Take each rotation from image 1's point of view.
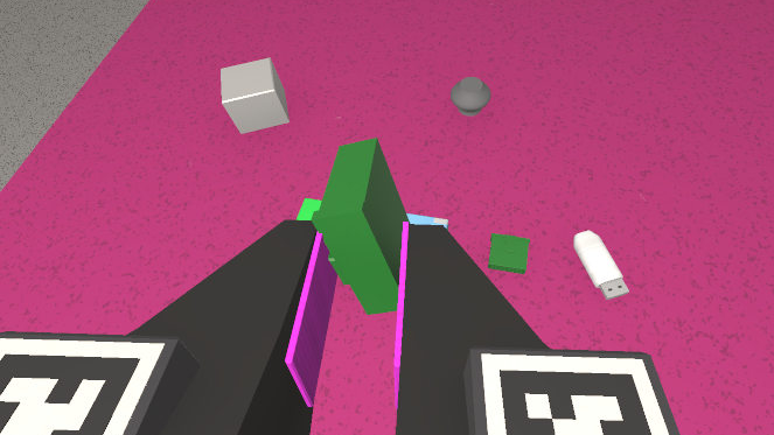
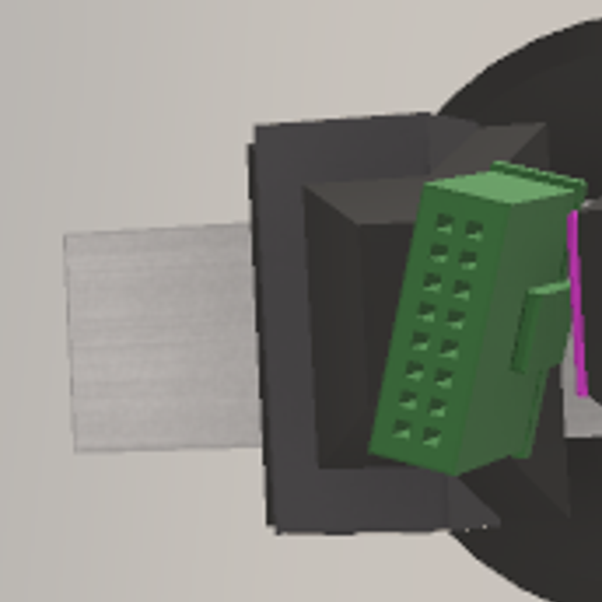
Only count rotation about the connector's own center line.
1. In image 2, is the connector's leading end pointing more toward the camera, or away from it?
Toward

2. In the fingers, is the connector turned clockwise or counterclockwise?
Counterclockwise
